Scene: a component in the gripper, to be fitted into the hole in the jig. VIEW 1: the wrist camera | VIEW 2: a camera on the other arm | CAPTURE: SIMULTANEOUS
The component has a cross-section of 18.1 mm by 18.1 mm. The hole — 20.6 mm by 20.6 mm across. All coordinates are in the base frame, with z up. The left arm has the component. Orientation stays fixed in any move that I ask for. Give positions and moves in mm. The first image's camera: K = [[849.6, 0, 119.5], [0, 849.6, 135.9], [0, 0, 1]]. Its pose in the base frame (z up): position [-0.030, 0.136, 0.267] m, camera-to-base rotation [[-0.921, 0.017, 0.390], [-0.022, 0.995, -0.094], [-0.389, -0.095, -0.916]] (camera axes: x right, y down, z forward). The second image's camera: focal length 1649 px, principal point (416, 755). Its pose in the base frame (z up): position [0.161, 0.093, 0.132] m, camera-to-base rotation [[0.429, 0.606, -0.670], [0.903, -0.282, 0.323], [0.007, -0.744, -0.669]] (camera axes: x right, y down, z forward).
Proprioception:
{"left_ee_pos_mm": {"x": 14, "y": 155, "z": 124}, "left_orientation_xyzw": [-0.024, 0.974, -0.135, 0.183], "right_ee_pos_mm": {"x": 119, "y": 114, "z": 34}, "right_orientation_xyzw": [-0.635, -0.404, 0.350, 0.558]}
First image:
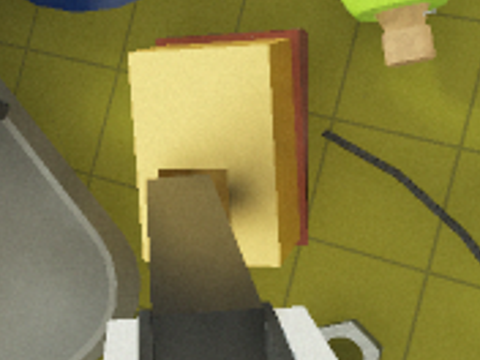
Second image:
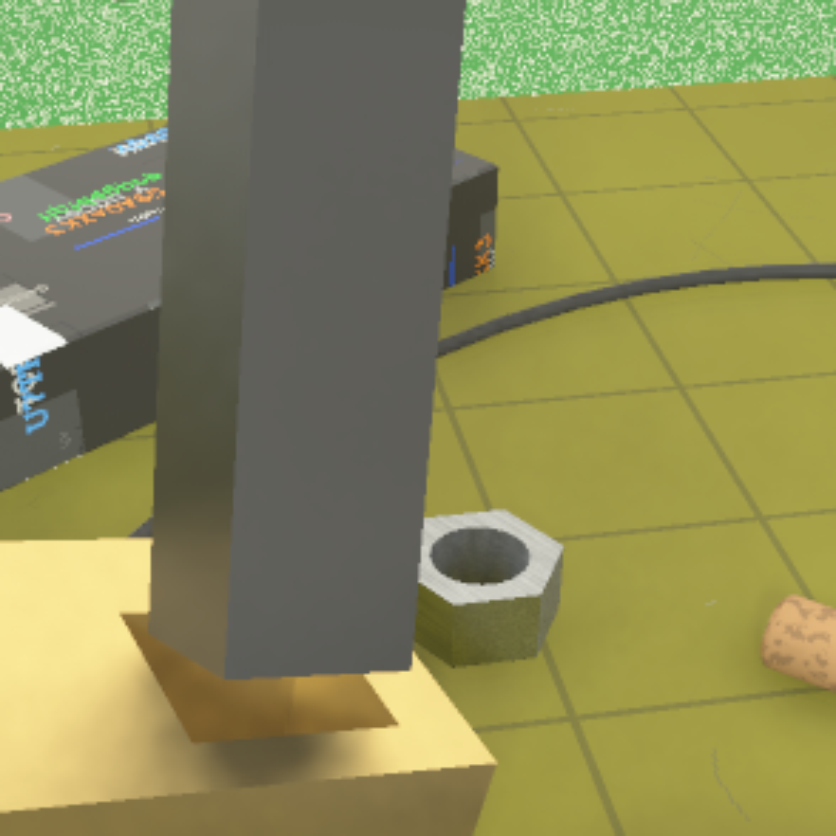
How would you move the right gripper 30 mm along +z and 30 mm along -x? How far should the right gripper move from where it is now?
{"x": -30, "y": 0, "z": 30}
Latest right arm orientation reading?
[-0.635, -0.404, 0.350, 0.558]
